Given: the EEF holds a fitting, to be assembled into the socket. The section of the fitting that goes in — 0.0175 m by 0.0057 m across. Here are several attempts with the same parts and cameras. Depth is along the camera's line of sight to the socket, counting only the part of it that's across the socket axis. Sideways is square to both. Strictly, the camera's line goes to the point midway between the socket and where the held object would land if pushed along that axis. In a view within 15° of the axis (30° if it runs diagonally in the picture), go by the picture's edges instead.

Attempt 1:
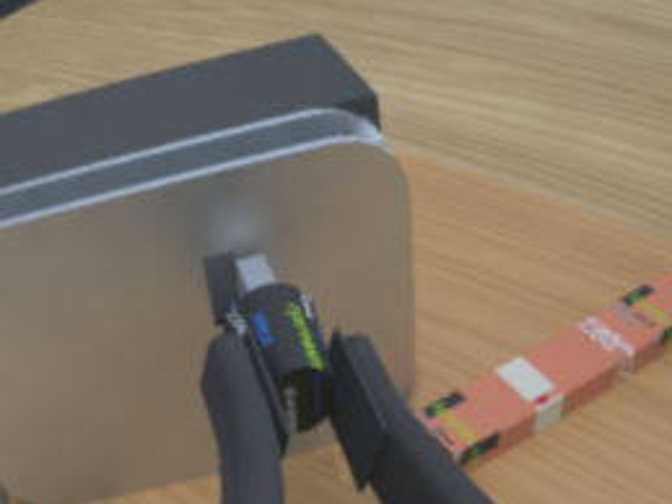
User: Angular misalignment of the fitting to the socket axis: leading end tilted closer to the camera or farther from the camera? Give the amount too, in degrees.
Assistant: Closer, 1°
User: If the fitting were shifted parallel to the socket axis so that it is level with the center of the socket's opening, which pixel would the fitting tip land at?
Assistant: x=250, y=283
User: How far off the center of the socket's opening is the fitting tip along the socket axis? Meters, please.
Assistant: 0.0026 m

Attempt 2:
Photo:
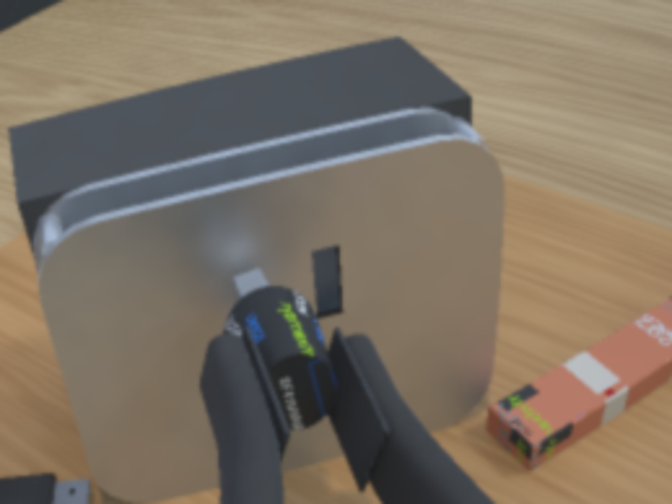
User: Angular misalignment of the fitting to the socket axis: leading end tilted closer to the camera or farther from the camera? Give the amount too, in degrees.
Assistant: Farther, 9°
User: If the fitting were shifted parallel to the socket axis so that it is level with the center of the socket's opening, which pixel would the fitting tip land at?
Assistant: x=253, y=299
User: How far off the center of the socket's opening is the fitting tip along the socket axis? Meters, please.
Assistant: 0.0027 m

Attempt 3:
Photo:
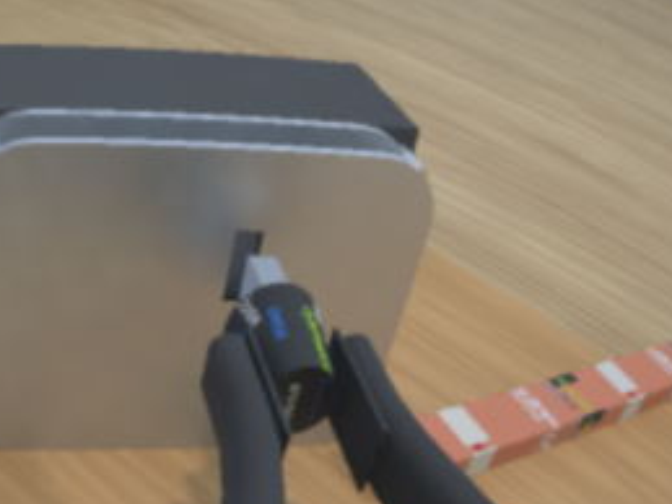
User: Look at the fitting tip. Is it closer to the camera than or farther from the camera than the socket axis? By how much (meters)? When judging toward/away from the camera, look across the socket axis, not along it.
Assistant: 0.0000 m
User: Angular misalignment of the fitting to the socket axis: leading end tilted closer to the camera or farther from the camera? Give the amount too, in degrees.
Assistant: 0°
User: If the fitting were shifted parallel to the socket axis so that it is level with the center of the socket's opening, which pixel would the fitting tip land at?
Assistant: x=242, y=266
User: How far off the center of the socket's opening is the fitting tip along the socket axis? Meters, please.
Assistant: 0.0088 m

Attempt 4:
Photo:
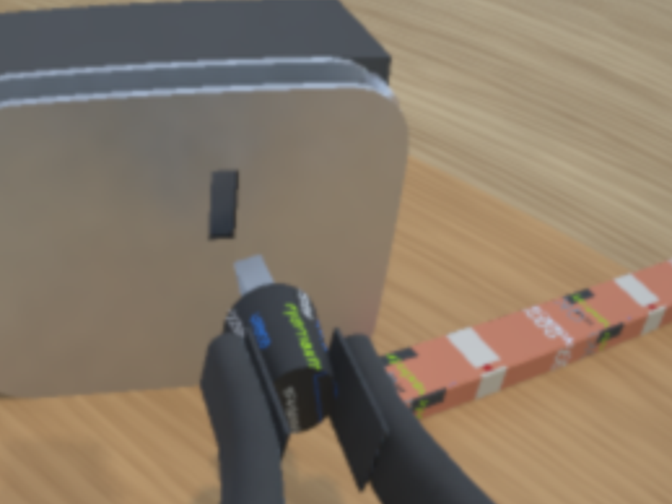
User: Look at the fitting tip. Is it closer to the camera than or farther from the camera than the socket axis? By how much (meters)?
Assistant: Farther, 0.0070 m
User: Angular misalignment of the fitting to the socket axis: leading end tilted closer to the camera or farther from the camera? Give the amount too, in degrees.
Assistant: Farther, 1°
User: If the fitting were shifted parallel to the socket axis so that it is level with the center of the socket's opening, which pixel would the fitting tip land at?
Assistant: x=230, y=230
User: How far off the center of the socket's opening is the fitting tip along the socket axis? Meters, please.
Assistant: 0.0223 m

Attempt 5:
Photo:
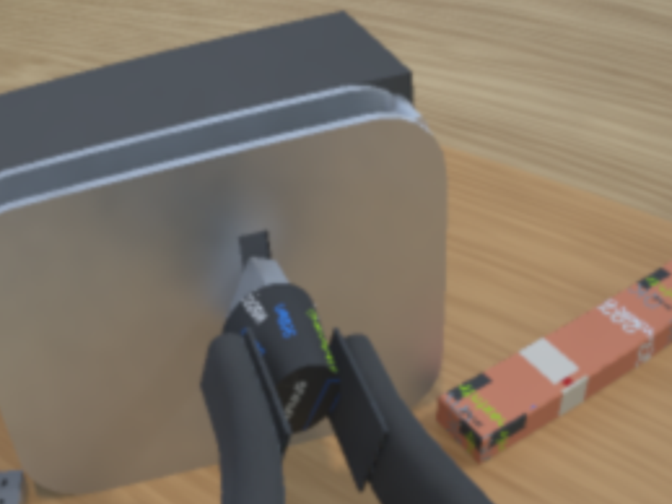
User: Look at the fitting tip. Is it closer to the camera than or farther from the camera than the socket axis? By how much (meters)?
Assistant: Farther, 0.0041 m
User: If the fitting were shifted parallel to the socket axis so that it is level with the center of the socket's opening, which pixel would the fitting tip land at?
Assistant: x=247, y=291
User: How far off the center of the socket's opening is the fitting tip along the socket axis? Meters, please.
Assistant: 0.0005 m
